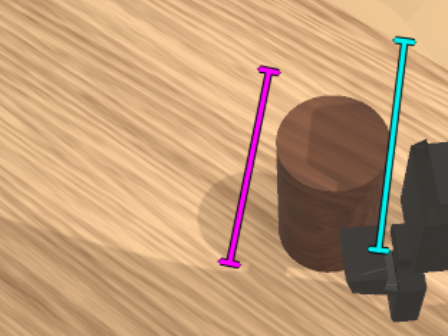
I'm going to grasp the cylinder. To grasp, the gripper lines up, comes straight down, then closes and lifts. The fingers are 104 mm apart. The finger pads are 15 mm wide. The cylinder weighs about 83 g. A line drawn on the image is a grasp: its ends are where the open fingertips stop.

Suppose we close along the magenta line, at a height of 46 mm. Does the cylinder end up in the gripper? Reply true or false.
false
